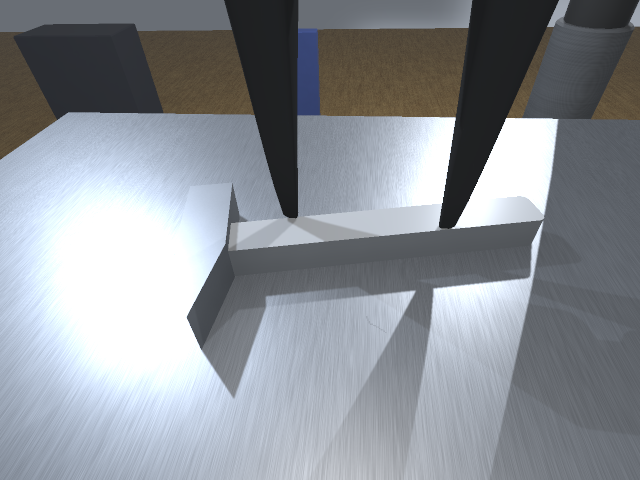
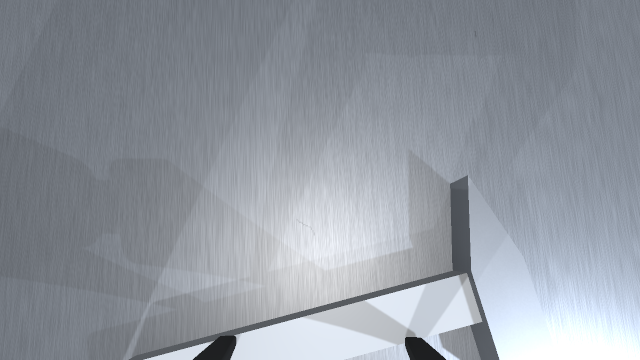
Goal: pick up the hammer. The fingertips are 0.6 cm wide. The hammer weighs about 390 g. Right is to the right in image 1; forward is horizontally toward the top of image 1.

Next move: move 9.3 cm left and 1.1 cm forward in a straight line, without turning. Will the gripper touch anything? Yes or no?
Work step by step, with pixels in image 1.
Path of the gripper's tip: (366, 221) to (198, 213)
Height above the table: 1.9 cm to 1.9 cm
After 1.3 cm, a finger hits the hammer at (421, 223).
Answer: Yes
